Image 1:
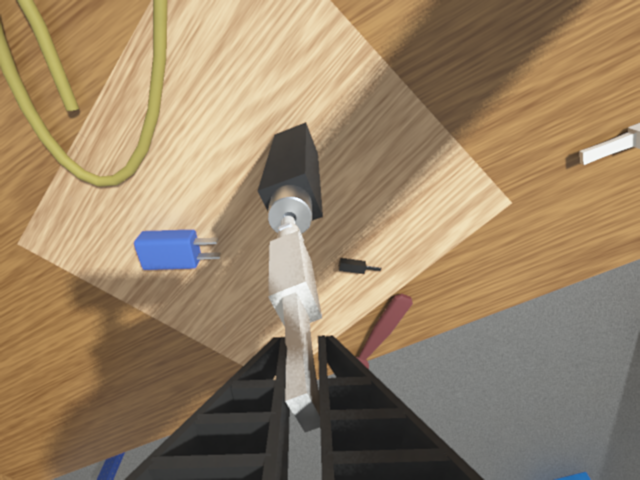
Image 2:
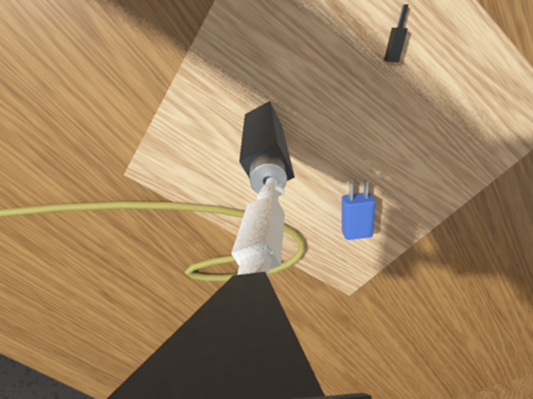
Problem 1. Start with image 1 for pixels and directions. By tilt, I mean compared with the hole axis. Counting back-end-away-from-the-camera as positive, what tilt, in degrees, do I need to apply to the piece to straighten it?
7 degrees
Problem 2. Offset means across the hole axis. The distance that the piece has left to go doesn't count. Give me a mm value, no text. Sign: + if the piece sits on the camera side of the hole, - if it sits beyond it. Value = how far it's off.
-1.5
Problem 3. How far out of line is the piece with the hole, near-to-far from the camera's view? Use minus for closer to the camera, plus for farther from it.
+1.5 mm
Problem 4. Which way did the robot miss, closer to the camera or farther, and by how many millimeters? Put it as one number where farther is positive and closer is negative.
+1.5 mm
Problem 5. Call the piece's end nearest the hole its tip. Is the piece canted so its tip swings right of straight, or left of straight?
Left
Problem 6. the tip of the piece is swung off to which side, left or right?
left
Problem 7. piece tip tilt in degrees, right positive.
-4
